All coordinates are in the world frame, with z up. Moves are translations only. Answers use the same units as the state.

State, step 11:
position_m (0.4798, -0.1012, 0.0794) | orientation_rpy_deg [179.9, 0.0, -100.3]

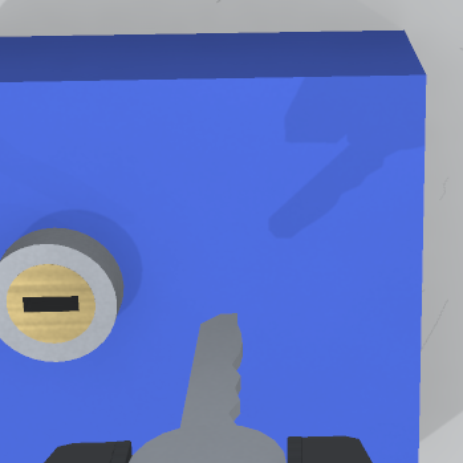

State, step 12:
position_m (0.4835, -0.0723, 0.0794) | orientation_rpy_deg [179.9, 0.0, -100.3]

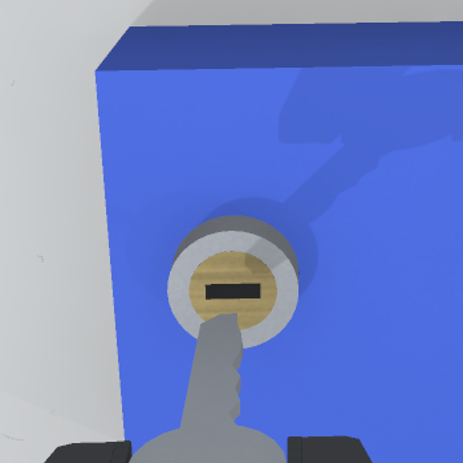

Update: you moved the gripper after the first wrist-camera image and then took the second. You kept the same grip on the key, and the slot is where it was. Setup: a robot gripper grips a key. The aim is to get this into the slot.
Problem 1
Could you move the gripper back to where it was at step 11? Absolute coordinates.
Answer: (0.4798, -0.1012, 0.0794)
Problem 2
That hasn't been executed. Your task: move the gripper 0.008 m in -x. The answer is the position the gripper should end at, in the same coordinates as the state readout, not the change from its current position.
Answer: (0.4755, -0.0723, 0.0794)
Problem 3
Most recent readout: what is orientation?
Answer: [179.9, 0.0, -100.3]
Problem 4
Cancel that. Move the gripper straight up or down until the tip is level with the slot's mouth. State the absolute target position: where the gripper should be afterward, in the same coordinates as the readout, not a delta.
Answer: (0.4835, -0.0723, 0.0709)
